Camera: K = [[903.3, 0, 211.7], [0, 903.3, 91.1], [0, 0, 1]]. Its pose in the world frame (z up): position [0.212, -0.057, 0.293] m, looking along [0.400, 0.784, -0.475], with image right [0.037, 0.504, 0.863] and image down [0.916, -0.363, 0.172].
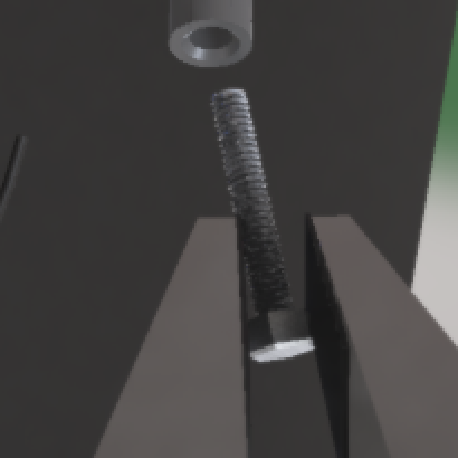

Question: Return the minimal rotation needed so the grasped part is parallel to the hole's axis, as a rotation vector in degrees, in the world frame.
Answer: [8, 2, -8]
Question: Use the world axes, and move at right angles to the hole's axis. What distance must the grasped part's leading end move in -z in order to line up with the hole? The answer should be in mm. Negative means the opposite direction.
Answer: -1.4
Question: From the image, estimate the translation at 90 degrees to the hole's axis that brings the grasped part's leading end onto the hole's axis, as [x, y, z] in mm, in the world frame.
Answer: [-9.9, -7.2, 1.4]
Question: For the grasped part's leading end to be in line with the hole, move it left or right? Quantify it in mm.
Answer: left, 2.6 mm
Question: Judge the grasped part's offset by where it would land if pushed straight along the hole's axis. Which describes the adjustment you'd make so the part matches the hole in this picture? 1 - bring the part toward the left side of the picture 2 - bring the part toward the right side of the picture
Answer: 1
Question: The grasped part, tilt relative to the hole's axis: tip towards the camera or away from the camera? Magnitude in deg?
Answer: towards, 5 deg
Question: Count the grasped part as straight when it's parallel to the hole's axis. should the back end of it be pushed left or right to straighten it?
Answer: left
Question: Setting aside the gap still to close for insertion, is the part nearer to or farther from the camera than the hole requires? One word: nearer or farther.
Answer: farther
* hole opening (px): (210, 44)
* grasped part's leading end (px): (228, 96)
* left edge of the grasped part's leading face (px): (210, 99)
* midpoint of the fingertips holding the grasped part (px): (273, 260)
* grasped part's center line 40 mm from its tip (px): (281, 345)
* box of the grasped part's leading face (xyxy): [210, 87, 245, 104]
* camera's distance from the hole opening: 13.6 cm
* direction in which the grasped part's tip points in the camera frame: [-0.18, -0.88, 0.44]
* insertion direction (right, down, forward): [-0.01, -0.85, 0.52]
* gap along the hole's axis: 1.9 mm
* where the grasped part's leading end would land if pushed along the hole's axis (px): (227, 86)
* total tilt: 11 deg
